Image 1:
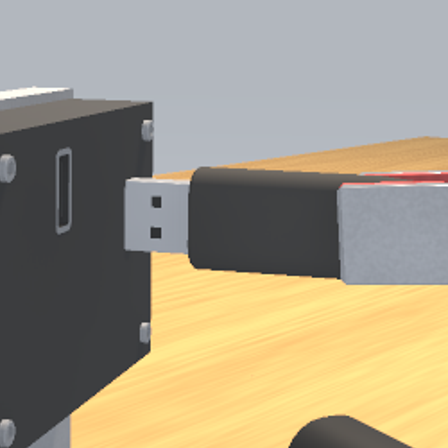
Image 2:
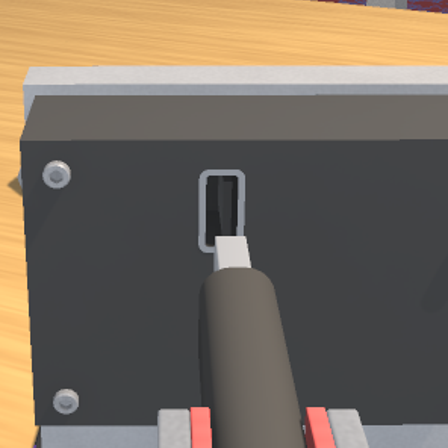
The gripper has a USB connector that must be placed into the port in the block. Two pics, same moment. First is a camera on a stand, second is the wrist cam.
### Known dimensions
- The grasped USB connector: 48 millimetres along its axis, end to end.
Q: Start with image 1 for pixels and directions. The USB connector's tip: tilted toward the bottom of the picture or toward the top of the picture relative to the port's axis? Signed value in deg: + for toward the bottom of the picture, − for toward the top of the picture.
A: 0.0

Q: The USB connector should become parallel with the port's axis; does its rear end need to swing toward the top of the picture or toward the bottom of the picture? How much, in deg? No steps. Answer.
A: 0.0 deg

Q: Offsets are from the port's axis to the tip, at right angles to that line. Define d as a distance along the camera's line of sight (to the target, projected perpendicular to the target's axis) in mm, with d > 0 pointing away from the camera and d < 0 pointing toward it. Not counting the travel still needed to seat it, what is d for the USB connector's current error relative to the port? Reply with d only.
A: 1

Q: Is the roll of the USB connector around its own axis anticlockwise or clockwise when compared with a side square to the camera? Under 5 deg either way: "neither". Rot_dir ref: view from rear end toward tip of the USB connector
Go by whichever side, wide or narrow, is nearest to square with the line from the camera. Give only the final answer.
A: Anticlockwise
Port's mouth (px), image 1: (63, 190)
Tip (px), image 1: (128, 213)
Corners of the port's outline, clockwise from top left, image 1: (58, 156), (69, 153), (68, 224), (58, 228)
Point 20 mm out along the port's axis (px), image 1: (174, 196)
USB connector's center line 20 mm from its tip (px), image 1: (241, 220)
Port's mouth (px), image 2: (221, 211)
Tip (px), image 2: (229, 271)
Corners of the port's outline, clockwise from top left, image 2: (206, 175), (238, 175), (236, 246), (205, 246)
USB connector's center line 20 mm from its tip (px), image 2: (240, 359)
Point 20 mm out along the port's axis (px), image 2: (231, 283)
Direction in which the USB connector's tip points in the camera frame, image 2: [-0.01, -0.32, 0.95]
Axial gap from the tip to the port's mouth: 12 mm
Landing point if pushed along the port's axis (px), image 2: (224, 231)
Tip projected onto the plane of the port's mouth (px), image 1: (64, 209)

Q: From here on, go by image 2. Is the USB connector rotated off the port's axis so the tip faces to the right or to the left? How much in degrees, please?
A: 0.0 deg
